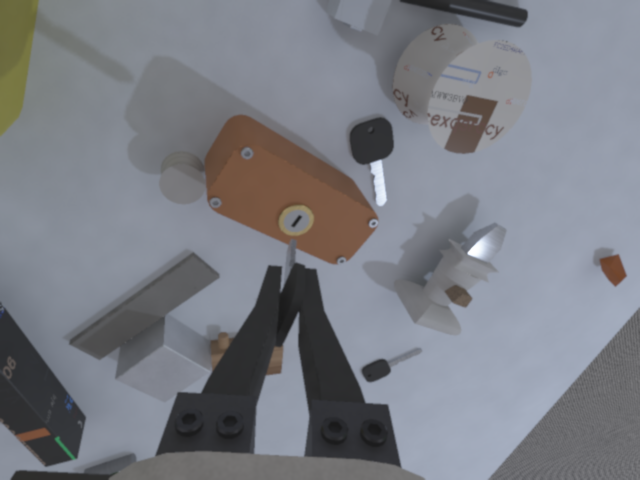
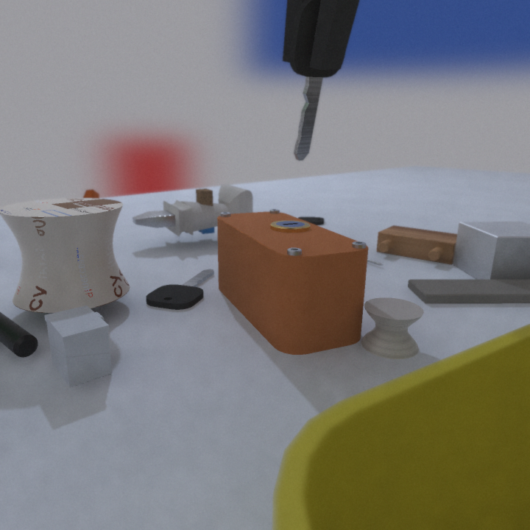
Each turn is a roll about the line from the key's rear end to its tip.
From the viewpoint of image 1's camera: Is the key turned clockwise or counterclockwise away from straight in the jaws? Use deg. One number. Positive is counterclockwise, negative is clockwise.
-17
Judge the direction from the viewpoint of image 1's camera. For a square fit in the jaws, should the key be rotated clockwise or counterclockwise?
counterclockwise
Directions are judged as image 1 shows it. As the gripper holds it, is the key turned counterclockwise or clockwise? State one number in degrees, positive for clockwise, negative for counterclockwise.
17
